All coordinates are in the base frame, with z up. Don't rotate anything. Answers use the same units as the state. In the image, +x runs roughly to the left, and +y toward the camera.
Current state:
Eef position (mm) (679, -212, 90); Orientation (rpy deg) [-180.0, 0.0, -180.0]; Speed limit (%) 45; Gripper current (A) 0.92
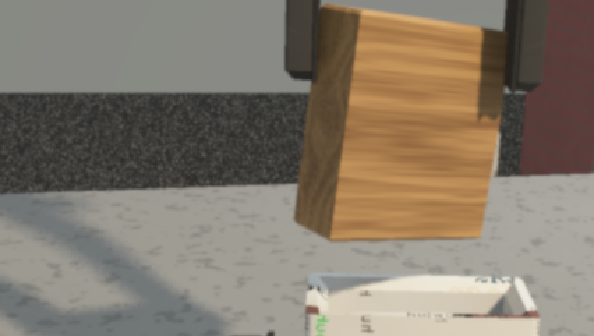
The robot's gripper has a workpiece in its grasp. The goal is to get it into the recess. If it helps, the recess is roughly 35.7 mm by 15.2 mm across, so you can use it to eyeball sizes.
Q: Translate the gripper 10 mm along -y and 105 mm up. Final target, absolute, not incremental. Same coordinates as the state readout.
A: (679, -222, 195)
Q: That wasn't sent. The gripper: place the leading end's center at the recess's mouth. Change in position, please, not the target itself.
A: (-7, -2, -13)
